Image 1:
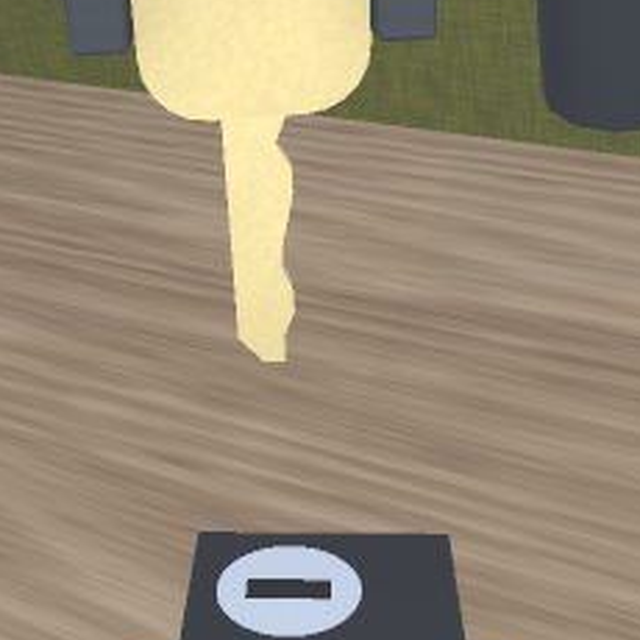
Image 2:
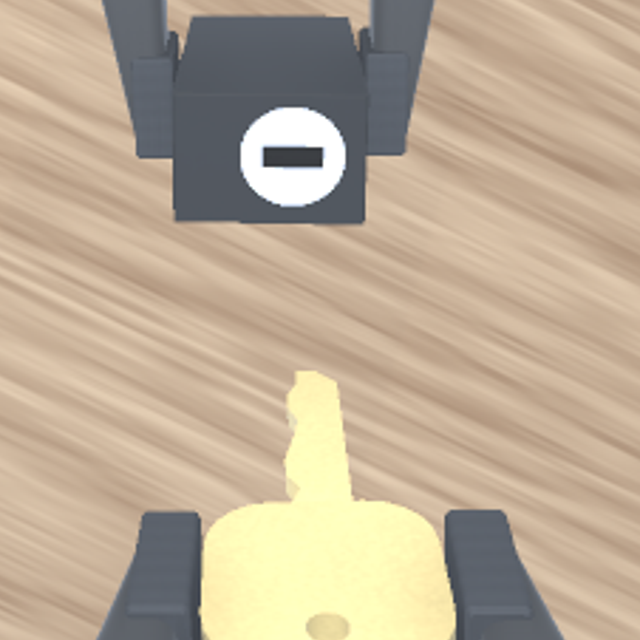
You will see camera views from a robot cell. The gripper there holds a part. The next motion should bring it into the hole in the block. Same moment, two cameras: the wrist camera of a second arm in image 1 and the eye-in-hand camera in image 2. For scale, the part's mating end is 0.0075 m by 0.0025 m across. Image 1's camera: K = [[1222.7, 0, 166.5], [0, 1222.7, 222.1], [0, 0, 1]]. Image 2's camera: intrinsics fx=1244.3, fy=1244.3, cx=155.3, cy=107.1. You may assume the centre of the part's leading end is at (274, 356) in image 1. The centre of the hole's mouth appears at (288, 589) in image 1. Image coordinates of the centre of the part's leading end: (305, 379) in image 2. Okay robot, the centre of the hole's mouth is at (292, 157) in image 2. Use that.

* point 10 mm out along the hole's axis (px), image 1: (283, 496)
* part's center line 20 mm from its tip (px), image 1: (262, 183)
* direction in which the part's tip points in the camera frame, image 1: [0.09, 0.94, 0.32]
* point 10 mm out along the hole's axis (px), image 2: (294, 184)
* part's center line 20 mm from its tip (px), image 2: (313, 473)
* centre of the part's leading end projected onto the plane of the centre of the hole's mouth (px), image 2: (303, 336)
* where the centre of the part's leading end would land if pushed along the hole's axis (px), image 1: (279, 447)
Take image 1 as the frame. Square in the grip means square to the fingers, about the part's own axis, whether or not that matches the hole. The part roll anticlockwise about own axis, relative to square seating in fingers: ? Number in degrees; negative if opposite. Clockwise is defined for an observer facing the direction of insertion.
0
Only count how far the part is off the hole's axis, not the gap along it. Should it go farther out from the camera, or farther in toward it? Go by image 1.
Farther in toward the camera, 25.7 mm.
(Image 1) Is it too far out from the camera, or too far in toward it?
Too far out from the camera, 25.7 mm.
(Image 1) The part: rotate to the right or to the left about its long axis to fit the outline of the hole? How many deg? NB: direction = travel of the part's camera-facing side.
3° left
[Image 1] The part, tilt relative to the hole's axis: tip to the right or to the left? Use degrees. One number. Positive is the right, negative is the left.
1
